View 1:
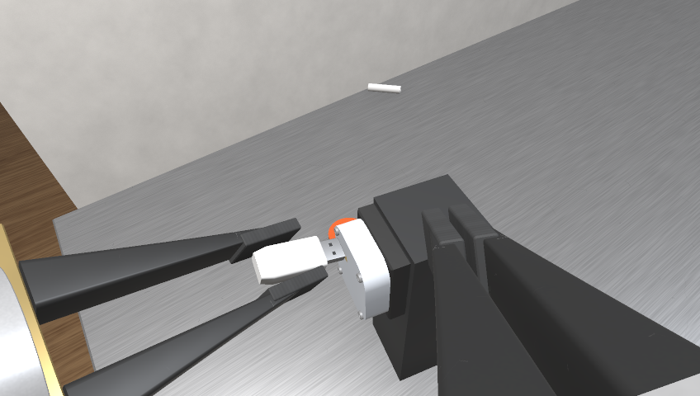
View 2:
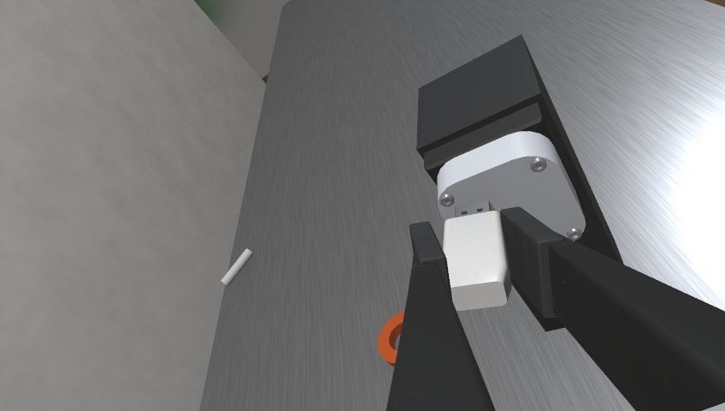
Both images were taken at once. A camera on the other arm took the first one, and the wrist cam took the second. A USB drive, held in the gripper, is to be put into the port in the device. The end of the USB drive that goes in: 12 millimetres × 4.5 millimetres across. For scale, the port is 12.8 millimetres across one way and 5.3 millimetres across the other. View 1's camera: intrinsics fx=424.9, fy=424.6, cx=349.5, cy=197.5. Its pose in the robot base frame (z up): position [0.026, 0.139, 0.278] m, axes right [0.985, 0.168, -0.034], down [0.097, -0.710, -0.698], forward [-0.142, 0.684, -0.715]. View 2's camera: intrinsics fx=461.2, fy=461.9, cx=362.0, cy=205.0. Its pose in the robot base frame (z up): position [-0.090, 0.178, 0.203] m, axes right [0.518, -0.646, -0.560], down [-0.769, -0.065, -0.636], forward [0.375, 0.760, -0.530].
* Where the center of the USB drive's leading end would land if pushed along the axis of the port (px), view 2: (472, 206)

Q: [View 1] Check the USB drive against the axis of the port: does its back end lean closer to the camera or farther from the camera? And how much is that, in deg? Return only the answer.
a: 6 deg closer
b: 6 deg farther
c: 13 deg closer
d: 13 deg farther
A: c

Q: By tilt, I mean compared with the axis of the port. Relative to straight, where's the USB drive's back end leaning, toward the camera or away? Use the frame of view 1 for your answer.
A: It's leaning toward the camera.

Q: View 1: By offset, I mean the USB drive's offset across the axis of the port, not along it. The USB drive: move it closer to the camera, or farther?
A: Farther
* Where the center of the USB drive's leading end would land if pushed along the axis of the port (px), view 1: (342, 248)
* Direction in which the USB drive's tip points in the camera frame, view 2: [0.18, -0.50, 0.85]
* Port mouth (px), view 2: (476, 212)
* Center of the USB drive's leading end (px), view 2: (472, 208)

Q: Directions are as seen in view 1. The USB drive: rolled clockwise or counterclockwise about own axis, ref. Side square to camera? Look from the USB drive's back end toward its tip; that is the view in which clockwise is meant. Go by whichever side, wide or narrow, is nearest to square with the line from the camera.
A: Counterclockwise

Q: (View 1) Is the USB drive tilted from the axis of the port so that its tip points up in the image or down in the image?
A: Down

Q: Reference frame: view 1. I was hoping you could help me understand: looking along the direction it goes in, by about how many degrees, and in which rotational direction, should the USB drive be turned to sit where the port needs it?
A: 14° counterclockwise
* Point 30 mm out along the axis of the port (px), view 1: (290, 269)
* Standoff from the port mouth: 1 mm
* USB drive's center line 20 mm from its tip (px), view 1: (306, 256)

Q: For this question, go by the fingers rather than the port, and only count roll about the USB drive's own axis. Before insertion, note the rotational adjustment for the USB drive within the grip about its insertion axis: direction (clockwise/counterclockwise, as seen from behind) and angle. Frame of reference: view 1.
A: Clockwise, 9°

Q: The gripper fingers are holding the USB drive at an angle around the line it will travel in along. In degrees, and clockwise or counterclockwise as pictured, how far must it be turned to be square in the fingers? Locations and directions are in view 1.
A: 9 degrees, clockwise
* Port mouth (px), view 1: (342, 251)
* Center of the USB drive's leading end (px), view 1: (340, 248)
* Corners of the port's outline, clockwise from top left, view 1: (338, 239), (346, 257), (347, 262), (338, 245)
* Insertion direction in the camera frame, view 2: [0.11, -0.69, 0.72]
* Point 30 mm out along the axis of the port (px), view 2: (482, 279)
